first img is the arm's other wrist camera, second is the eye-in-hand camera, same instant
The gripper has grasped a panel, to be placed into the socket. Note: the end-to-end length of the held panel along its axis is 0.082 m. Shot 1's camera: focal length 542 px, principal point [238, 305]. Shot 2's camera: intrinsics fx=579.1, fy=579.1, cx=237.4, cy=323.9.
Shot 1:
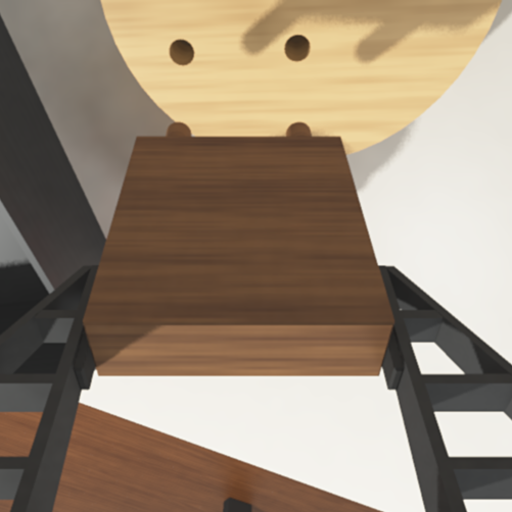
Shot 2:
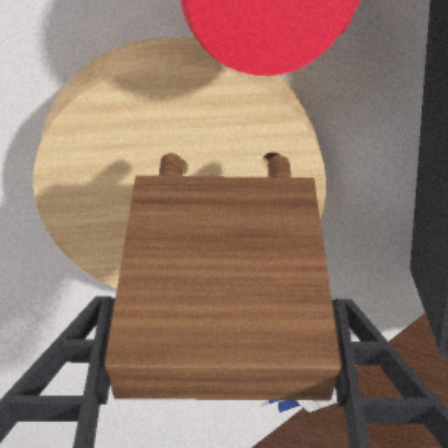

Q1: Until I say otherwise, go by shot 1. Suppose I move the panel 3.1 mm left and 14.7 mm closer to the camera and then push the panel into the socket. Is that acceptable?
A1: Not yet. Swing the panel's tail end 3 degrees left, pivoting on its tip. Roll it 3 degrees counterclockwise, as seen from its tail end. Then make that move, and slide it straight in.
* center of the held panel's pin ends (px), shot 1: [238, 132]
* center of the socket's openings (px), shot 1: [239, 50]
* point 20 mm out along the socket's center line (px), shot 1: [234, 78]
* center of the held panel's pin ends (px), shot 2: [225, 162]
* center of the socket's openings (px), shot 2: [225, 164]
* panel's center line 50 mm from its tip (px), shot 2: [224, 279]
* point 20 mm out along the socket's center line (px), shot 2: [228, 199]
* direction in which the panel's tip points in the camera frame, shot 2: [-0.01, -0.79, 0.62]
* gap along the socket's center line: 20.4 mm
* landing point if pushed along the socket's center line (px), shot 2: [222, 126]
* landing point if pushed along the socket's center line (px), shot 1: [242, 100]
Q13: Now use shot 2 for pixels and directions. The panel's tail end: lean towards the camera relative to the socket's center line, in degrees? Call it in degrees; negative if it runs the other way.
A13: -1
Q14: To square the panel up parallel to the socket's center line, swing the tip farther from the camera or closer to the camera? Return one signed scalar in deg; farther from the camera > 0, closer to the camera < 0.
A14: +1
